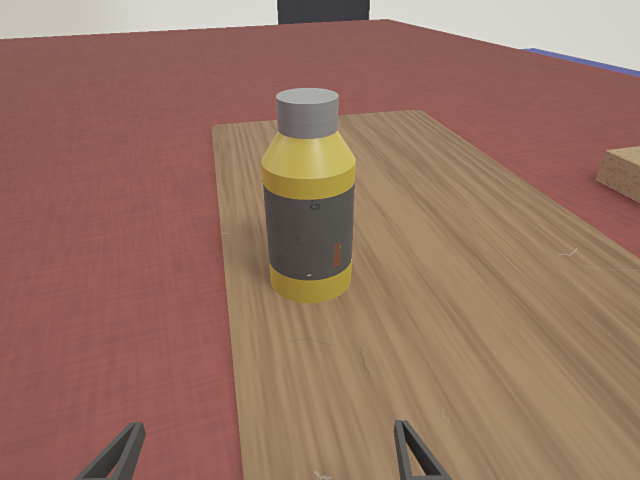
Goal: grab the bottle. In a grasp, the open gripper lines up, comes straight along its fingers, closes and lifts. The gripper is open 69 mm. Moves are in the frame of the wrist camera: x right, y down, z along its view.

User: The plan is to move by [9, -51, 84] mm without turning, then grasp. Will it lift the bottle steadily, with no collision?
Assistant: No

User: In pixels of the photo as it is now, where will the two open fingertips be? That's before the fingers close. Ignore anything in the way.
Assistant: [234, 242] and [383, 241]

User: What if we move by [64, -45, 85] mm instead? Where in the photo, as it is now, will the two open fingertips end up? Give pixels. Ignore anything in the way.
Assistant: [354, 254] and [502, 253]
